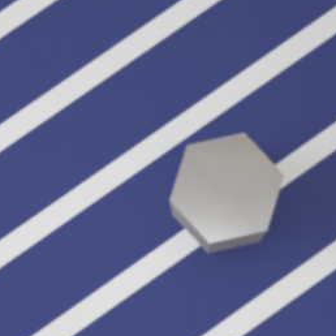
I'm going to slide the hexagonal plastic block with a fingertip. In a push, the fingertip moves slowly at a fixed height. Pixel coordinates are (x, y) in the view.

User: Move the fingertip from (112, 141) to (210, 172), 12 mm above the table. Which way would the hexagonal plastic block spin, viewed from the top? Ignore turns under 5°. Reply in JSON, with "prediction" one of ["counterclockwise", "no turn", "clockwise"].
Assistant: {"prediction": "clockwise"}
